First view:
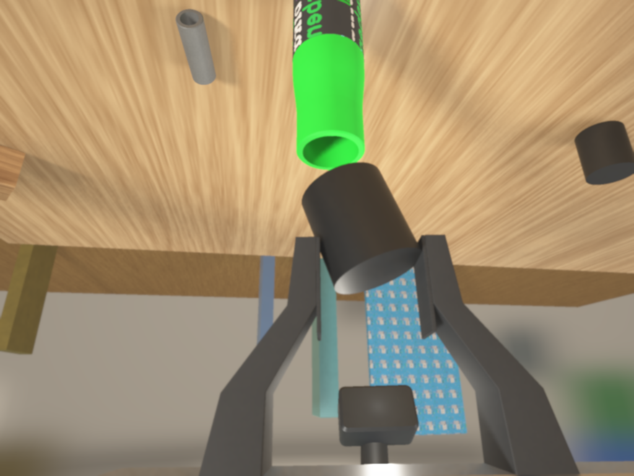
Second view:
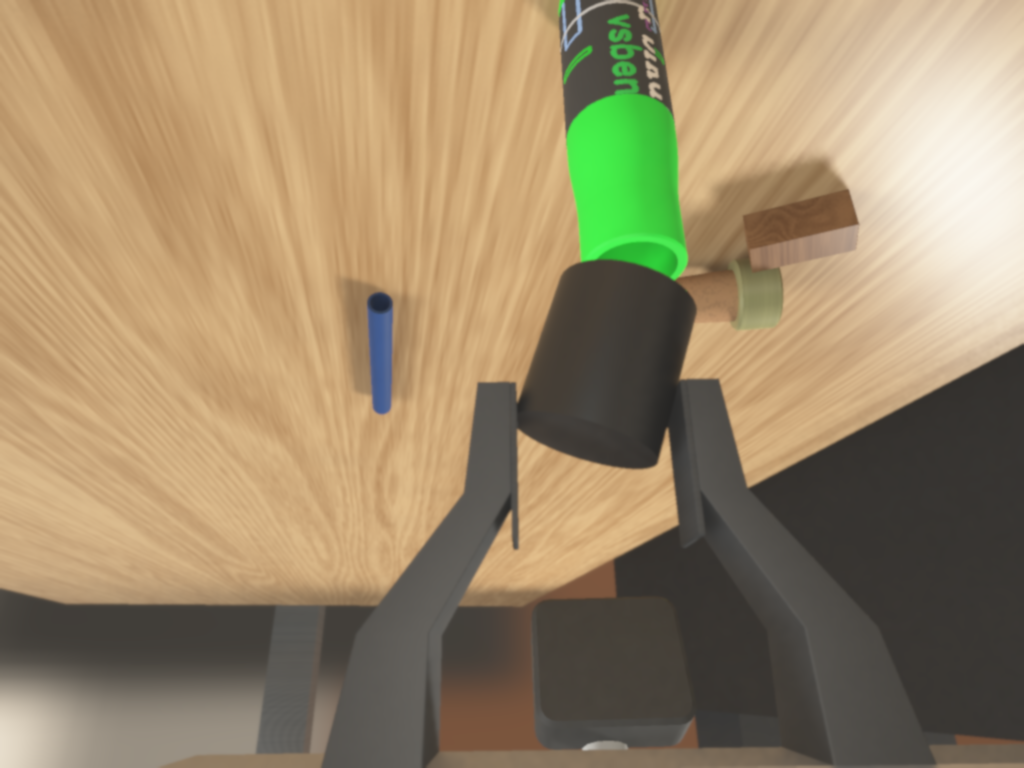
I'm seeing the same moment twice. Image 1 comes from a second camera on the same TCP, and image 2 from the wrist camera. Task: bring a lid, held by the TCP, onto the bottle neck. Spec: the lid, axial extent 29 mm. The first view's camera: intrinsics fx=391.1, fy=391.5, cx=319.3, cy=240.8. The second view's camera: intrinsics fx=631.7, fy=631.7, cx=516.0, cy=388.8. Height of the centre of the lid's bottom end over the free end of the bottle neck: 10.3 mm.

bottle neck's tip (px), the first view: (330, 152)
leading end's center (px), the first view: (341, 190)
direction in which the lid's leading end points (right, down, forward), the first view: [-0.33, -0.84, 0.43]
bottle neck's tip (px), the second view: (634, 268)
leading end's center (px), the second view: (626, 298)
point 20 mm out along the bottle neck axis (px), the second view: (643, 356)
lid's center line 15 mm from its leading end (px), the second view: (605, 369)
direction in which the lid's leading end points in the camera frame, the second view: [0.31, -0.90, 0.30]
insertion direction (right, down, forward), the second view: [-0.01, -0.91, 0.41]
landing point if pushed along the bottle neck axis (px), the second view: (622, 253)
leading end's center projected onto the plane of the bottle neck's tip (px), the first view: (340, 161)
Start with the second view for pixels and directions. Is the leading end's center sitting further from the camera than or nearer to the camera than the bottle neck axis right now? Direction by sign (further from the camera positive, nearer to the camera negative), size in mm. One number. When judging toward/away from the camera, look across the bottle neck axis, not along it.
-5.6
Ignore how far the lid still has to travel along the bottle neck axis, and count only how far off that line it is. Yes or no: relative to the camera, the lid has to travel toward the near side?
No
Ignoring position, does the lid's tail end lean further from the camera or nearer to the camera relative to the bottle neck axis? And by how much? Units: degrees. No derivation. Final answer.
further, 2°
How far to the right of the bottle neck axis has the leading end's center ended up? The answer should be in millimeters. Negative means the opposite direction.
-2.0
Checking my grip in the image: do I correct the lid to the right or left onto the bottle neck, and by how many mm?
Right, 2.0 mm
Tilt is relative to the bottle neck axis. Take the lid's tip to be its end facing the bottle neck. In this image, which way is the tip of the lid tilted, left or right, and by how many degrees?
Right, 20 degrees
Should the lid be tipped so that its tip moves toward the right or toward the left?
Its tip should move toward the left.
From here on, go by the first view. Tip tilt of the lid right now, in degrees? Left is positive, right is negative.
+19°
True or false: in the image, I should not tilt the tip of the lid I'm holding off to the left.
True
